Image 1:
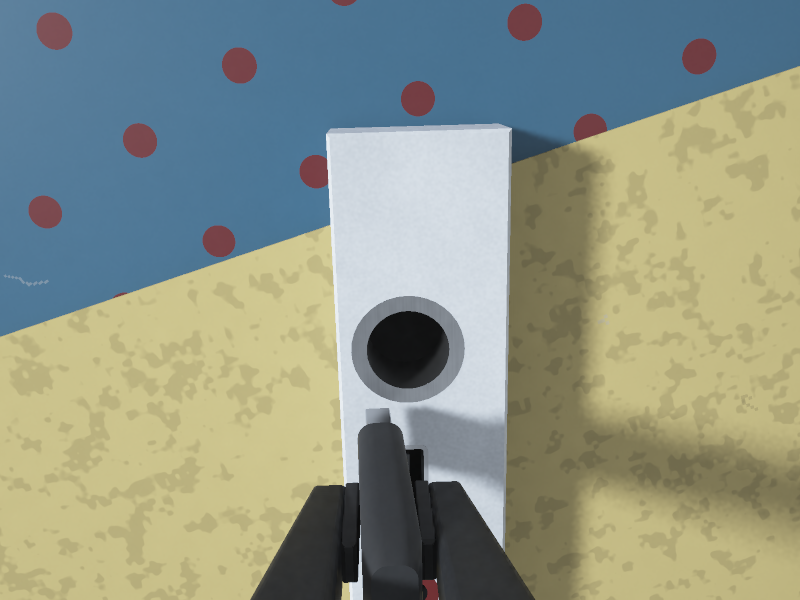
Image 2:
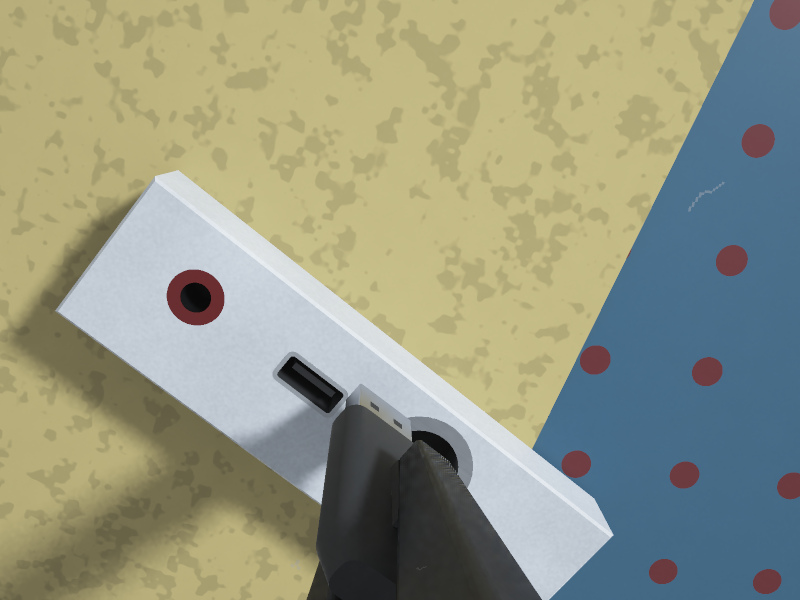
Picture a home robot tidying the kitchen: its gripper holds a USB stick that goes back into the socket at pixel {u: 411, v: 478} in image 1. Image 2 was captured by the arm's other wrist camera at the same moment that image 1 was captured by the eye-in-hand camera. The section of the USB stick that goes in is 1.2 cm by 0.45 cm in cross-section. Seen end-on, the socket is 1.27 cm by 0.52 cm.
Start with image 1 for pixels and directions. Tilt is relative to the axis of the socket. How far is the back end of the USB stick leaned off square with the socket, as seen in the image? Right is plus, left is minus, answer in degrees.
2.3°
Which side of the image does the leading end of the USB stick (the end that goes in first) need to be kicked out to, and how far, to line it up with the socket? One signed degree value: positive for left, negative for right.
-2.3°
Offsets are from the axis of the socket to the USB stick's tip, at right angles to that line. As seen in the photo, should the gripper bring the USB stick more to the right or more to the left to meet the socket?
It should bring it more to the right.
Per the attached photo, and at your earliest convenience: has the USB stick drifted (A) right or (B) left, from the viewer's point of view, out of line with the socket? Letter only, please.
B
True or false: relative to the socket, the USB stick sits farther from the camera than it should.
False
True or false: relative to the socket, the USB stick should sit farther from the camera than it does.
True
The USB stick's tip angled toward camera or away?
away
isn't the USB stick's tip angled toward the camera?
no
